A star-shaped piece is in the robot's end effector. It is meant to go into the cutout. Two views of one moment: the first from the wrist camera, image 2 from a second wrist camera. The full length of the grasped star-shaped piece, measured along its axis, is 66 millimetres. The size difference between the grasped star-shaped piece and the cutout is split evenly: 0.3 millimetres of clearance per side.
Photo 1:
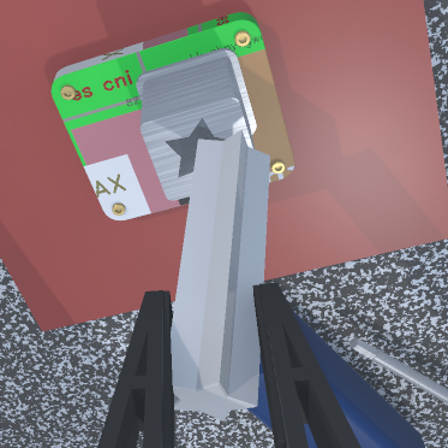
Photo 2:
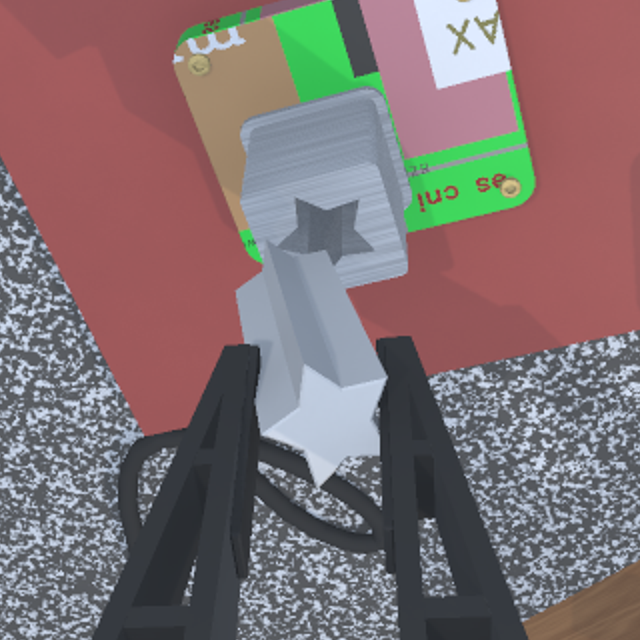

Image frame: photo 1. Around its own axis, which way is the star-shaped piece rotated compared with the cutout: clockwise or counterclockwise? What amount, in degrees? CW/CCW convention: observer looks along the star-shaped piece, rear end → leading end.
clockwise, 12°
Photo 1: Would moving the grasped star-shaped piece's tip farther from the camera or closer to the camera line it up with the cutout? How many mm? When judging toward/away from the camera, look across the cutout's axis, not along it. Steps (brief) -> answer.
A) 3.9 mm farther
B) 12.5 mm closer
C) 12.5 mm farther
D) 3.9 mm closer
Photo 1: leading end at [231, 153], cutout at [201, 151]
Photo 2: leading end at [286, 283], cutout at [325, 235]
Let g be the gap along the axis, d the offset away from photo 1's camera, and s the offset to the right in photo 1
s ≈ 7.7 mm
In photo 1 it looks 1.3 mm out along the axis: 0.51 g + 0.86 d - 0.03 s = 1.3
In photo 2 it looks 9.2 mm out along the axis: 0.53 g - 0.84 d + 0.12 s = 9.2
Solving: g = 9.5 mm, d = -3.9 mm
Answer: A
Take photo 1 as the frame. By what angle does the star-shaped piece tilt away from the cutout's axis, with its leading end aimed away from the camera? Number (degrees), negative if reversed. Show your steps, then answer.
Leading end at [231, 153]
50 mm back along its center line: [213, 330]
If it were straight, that would be at [251, 285]
The difference has a component of 51.6 px farther from the camera
At about 3.69 px/mm, that's 51.6 / 3.69 = 14.0 mm
Its rear end leans asin(14.0 / 50) = 16° that way, so its leading end points closer to the camera
Answer: -16
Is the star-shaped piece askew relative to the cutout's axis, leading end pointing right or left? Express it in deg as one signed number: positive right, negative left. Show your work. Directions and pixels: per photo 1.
Leading end at [231, 153]
50 mm back along its center line: [213, 330]
If it were straight, that would be at [251, 285]
The difference has a component of 43.7 px left
At about 5.0 px/mm, that's 43.7 / 5.0 = 8.7 mm
Its rear end leans asin(8.7 / 50) = 10° that way, so its leading end points right
Answer: 10
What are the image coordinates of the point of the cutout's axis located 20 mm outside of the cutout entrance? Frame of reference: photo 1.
[204, 192]
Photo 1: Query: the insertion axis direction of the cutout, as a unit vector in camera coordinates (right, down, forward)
[0.05, -0.54, 0.84]
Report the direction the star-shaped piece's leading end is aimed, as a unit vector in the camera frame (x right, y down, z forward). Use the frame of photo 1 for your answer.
[0.17, -0.76, 0.63]
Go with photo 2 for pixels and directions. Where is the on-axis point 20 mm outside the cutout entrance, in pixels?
[324, 295]
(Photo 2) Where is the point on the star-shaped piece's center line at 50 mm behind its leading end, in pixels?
[319, 382]
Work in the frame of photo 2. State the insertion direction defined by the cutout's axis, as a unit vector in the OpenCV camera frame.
[0.03, -0.58, 0.81]
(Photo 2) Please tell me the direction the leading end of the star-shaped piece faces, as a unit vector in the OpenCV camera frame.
[-0.11, -0.31, 0.95]
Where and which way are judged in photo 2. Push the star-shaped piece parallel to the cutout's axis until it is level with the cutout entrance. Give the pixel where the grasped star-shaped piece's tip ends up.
[288, 255]
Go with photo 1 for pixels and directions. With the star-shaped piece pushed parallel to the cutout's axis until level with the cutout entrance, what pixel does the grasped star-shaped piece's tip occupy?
[228, 135]
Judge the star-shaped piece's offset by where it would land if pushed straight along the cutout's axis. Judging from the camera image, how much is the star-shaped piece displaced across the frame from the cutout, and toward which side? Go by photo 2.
7.0 mm toward the left
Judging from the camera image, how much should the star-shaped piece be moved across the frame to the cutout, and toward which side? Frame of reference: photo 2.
7.0 mm toward the right
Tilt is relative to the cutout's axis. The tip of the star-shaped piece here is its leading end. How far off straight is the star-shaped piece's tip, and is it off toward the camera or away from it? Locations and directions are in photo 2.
18°, away from the camera
